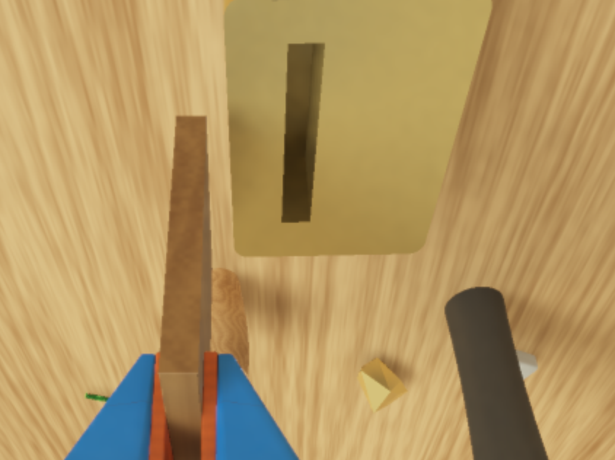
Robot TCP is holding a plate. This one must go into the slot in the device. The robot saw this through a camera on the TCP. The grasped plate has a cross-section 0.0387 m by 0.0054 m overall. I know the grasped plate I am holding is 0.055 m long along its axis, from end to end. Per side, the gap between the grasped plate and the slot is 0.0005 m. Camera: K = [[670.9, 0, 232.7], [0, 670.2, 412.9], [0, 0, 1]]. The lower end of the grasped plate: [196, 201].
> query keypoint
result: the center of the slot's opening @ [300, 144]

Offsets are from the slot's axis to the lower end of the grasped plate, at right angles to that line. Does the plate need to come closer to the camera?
Yes.
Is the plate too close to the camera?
No.
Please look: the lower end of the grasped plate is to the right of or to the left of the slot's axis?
left
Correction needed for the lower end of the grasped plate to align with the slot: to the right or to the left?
right
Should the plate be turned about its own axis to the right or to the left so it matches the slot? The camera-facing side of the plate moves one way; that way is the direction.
left
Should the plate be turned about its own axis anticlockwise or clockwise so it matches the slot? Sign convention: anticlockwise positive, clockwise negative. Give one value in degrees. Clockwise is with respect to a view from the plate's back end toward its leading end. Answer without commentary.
2
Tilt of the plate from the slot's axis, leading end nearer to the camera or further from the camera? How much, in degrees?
1° nearer
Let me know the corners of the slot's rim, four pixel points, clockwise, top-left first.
[287, 43], [325, 42], [310, 222], [281, 222]
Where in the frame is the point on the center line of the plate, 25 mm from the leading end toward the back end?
[192, 296]
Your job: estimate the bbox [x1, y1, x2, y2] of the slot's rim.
[281, 42, 325, 222]
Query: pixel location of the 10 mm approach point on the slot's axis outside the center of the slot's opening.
[302, 179]
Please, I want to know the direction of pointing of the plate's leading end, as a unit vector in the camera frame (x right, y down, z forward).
[0.00, -0.86, 0.51]
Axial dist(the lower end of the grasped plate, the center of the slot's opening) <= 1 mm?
no
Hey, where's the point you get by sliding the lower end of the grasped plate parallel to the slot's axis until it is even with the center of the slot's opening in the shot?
[197, 182]
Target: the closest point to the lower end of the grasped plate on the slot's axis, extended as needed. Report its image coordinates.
[301, 163]
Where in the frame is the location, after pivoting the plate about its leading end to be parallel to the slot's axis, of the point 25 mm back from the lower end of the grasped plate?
[191, 295]
